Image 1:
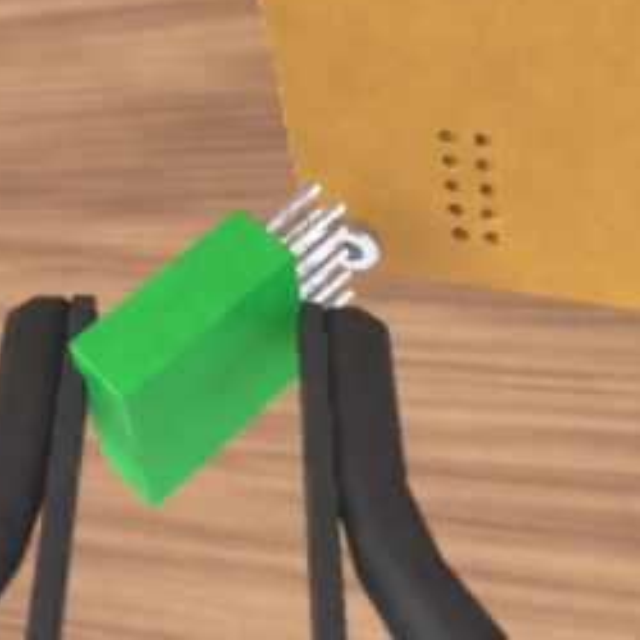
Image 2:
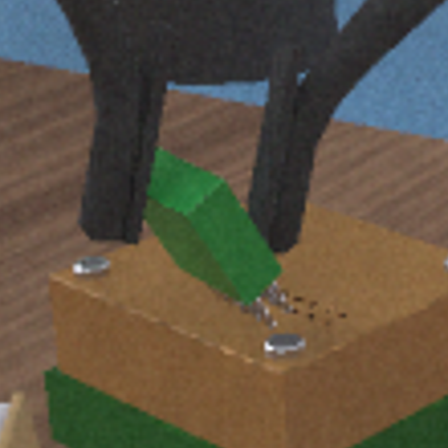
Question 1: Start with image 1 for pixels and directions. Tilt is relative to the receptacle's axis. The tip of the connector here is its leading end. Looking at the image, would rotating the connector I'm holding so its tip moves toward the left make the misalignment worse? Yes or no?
No

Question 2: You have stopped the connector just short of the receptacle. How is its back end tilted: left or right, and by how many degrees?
Left, 28.4°

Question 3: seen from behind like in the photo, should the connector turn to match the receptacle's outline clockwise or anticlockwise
anticlockwise

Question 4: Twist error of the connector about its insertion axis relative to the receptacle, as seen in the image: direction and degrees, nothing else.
clockwise 5.9°

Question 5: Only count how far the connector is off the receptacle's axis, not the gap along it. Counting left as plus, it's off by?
12 mm

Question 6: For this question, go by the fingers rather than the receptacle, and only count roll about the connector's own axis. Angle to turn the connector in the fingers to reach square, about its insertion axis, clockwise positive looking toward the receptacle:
+12.0°

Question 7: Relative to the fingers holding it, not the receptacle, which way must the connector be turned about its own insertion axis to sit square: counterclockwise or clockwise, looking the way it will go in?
Clockwise

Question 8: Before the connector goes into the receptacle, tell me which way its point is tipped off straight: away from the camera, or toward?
Toward

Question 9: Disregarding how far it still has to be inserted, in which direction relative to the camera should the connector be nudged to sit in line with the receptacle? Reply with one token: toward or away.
toward

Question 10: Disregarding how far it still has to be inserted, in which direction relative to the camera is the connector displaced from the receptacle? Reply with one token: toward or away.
away
